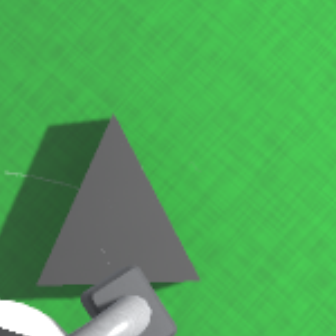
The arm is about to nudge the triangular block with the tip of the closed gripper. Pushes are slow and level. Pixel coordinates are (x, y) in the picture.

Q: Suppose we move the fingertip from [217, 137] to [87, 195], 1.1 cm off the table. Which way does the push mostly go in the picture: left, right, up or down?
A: left

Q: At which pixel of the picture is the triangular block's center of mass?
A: [116, 226]

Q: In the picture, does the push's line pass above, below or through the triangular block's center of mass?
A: Above it

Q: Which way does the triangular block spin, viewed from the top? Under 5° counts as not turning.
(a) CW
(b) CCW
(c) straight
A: b
